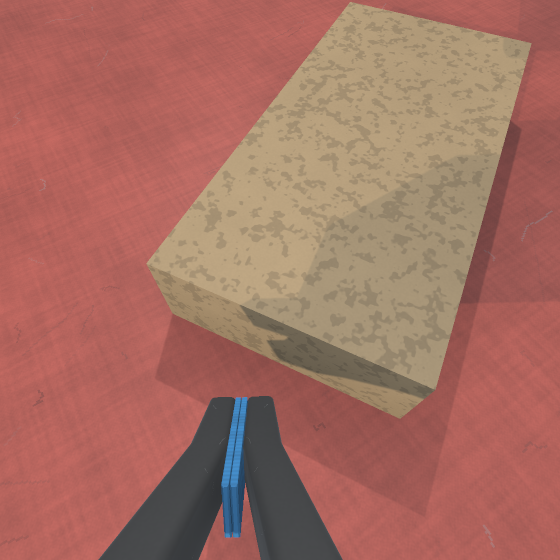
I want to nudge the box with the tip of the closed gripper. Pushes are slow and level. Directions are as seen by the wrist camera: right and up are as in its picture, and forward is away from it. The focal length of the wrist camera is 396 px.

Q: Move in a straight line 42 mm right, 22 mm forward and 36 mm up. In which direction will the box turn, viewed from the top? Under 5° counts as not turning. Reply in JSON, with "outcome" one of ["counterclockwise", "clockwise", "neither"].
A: {"outcome": "counterclockwise"}

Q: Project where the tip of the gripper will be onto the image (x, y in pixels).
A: [373, 288]
